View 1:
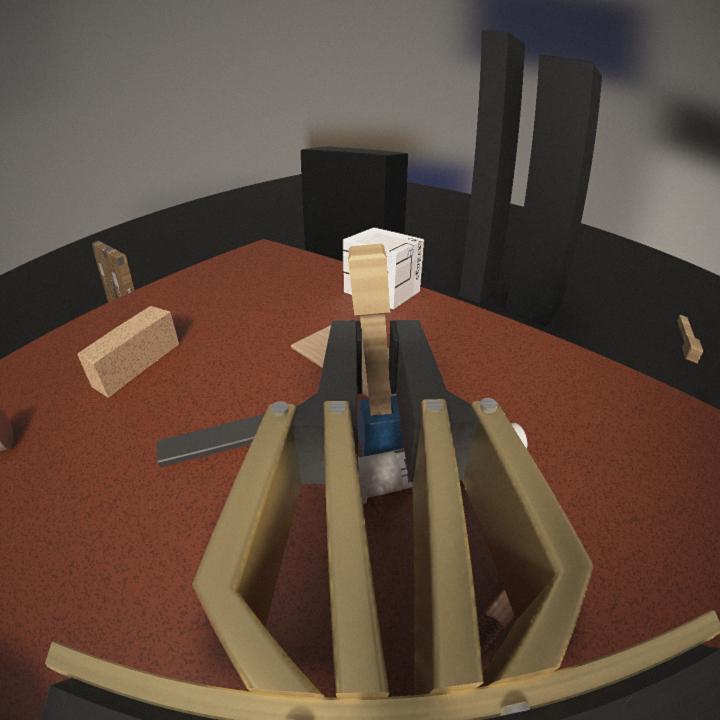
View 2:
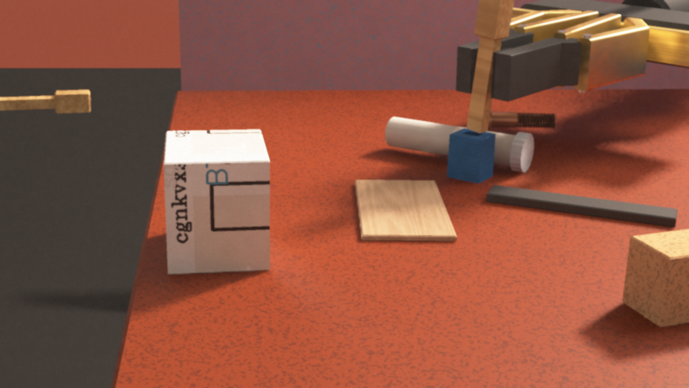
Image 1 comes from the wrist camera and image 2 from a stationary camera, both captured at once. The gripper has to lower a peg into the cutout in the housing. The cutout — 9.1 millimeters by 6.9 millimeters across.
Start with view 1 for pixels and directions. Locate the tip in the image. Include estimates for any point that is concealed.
x=380, y=409
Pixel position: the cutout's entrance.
x=382, y=409
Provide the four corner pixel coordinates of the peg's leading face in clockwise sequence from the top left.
x=370, y=405, x=390, y=403, x=391, y=413, x=370, y=415
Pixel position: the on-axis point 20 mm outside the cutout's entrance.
x=384, y=372
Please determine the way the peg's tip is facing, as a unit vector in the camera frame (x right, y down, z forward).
[0.09, 0.81, 0.58]
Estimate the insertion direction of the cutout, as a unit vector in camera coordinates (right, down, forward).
[-0.01, 0.81, 0.59]
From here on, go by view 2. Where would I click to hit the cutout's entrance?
x=472, y=133
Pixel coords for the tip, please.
x=476, y=129
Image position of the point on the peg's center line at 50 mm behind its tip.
x=491, y=35
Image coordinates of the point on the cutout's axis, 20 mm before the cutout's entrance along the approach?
x=475, y=96
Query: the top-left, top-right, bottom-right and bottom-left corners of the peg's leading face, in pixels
x=466, y=128, x=473, y=126, x=487, y=131, x=480, y=133
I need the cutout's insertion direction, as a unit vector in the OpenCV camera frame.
[-0.02, 0.95, 0.32]
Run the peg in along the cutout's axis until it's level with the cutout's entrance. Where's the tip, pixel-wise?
x=476, y=133
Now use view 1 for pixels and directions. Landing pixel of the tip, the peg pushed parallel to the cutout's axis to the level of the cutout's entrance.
x=380, y=412
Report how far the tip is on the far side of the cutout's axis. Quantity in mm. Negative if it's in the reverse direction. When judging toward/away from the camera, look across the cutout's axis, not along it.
-2.3
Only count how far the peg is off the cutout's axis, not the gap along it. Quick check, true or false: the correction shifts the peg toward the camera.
False
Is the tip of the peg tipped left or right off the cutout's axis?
Right
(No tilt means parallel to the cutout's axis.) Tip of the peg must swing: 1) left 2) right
1
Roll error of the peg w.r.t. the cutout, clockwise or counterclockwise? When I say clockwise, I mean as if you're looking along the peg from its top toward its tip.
Clockwise
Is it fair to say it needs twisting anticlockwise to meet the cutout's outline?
Yes
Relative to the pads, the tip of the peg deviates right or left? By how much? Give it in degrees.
Right, 5 degrees
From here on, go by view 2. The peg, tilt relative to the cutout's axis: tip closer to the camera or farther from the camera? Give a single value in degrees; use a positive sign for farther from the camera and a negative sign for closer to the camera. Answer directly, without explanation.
3
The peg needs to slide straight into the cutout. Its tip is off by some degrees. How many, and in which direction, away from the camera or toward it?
3 degrees, away from the camera.
